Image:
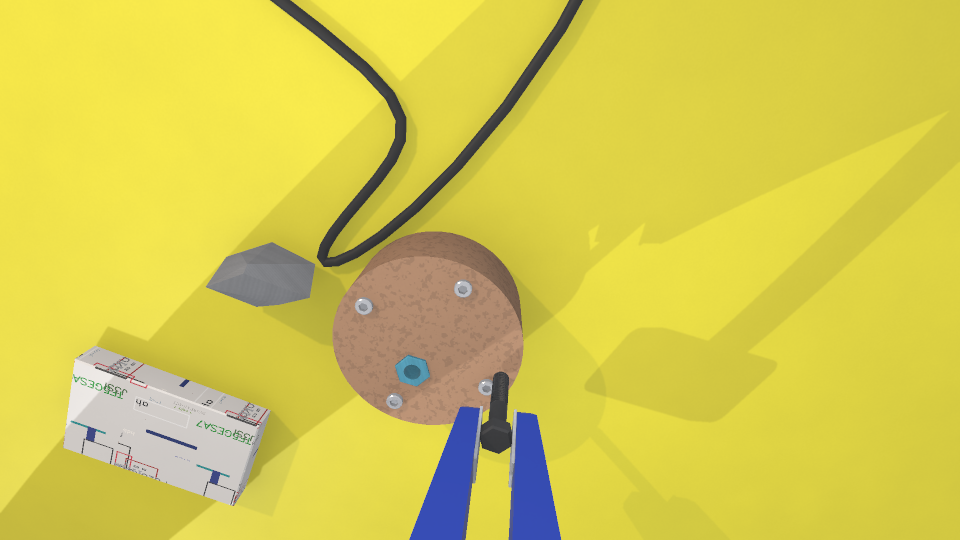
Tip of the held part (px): [501, 378]
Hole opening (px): [412, 372]
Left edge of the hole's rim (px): [403, 370]
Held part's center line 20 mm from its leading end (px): [498, 413]
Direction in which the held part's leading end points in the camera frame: [0.09, -0.36, 0.93]
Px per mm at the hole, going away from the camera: 2.3
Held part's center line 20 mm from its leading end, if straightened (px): [500, 413]
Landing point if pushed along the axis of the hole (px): [501, 374]

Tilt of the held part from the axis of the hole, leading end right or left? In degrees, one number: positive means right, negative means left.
2.6

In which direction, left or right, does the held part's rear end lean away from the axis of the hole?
Left
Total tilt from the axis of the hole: 2.6 degrees
